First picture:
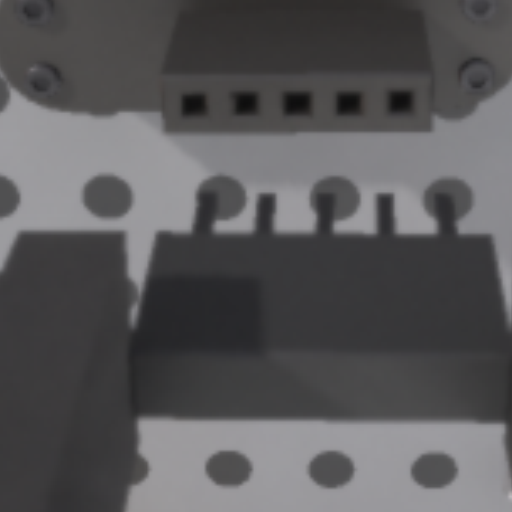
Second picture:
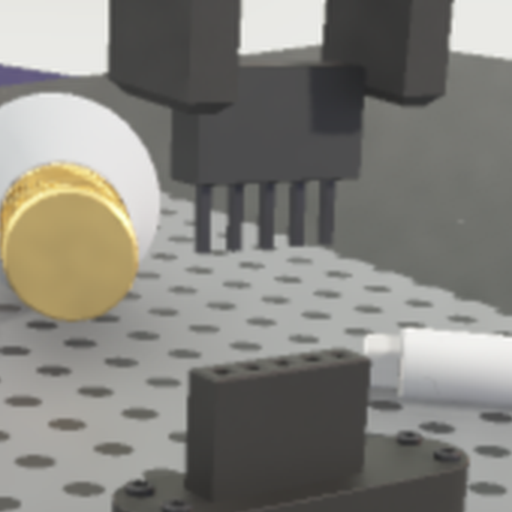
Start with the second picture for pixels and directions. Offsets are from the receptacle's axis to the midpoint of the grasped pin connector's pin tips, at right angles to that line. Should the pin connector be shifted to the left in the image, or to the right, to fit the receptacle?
It should be shifted to the right.
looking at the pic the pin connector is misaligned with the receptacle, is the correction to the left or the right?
to the right
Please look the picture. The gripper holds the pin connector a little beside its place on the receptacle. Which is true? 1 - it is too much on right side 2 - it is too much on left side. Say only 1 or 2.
2
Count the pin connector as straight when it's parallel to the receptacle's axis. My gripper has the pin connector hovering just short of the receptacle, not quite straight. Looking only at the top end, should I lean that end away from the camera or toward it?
Toward the camera.
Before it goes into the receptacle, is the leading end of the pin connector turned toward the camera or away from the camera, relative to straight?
toward
